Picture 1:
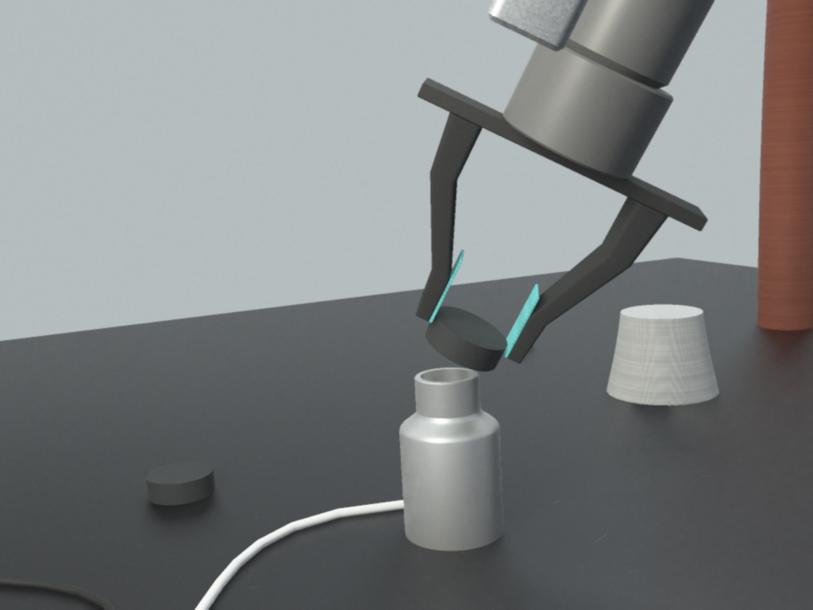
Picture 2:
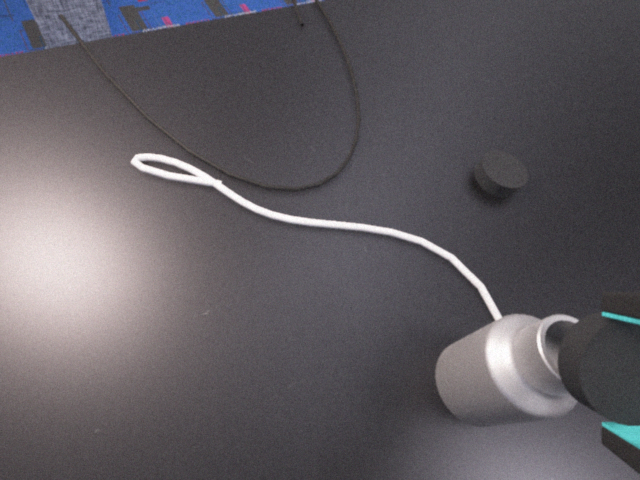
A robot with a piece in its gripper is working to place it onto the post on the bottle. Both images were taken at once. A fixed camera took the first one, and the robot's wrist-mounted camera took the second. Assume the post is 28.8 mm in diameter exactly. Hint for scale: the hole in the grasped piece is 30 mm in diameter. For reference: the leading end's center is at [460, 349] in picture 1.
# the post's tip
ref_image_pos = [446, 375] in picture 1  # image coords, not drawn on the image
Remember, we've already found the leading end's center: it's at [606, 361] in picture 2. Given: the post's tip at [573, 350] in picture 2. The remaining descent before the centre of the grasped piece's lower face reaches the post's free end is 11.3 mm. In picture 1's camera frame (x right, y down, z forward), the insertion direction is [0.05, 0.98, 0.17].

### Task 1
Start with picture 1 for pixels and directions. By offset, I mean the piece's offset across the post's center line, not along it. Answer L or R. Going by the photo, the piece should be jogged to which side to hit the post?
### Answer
L

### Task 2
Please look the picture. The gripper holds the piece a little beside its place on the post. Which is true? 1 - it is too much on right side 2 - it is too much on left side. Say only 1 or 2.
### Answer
1

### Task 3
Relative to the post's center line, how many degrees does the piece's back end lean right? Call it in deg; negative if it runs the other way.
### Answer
28

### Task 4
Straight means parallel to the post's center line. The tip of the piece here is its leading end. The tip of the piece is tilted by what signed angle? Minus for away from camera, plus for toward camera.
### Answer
-12°

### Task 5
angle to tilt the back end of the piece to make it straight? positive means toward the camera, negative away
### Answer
-12°

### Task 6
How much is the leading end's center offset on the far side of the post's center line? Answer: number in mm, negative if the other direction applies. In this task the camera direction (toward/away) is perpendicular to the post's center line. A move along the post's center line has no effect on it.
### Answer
0.6
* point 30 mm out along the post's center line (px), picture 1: [443, 308]
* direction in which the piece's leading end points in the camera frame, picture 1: [-0.41, 0.84, 0.35]
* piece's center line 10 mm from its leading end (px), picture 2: [630, 370]
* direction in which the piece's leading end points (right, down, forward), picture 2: [0.00, 0.00, 1.00]
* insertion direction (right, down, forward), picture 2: [-0.17, 0.47, 0.87]
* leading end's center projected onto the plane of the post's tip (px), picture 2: [582, 367]
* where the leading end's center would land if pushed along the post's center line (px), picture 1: [461, 374]
